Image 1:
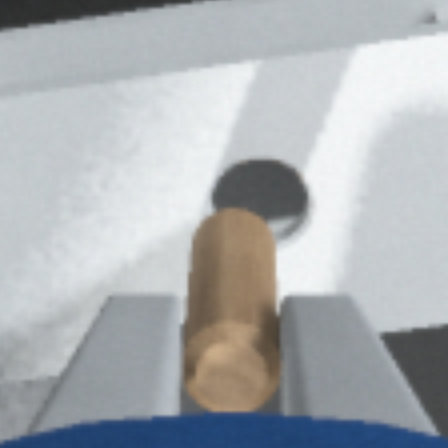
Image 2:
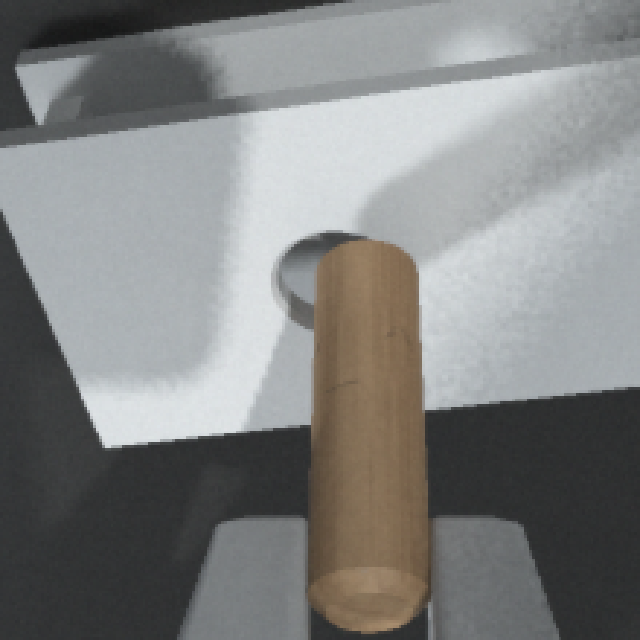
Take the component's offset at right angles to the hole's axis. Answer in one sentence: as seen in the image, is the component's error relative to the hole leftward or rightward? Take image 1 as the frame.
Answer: Its error is leftward.

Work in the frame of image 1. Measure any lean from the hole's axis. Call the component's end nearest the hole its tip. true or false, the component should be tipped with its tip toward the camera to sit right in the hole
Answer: true

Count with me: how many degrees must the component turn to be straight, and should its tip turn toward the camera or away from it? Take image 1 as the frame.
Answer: 11 degrees, toward the camera.

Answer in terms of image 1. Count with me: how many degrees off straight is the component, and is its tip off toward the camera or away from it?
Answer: 11 degrees, away from the camera.

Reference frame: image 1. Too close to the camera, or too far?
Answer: Too far.

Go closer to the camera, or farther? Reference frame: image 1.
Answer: Closer.
